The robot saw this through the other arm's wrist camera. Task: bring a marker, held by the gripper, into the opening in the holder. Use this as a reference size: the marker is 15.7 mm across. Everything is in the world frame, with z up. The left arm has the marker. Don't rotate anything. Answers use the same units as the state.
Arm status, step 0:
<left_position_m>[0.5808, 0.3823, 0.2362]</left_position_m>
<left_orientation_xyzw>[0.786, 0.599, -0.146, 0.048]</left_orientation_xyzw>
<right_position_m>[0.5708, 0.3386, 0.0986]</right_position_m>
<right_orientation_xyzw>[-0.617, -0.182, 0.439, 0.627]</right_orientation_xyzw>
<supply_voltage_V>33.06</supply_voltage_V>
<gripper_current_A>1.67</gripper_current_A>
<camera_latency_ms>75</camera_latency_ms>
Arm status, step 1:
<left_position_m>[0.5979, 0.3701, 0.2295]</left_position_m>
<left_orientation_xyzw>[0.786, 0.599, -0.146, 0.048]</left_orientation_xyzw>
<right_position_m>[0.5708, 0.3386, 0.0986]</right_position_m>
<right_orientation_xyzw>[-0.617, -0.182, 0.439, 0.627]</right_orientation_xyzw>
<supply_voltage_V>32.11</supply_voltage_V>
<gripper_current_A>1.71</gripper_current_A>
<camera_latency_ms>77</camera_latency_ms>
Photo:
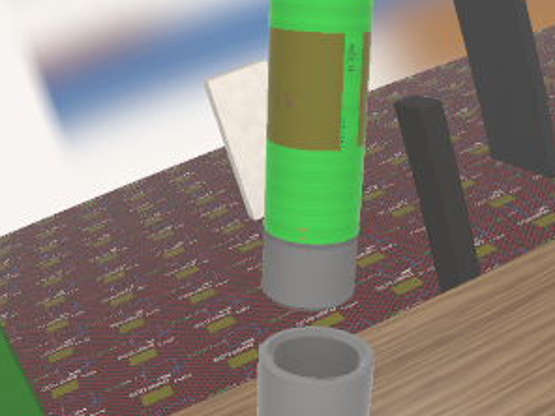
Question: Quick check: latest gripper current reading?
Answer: 1.71 A
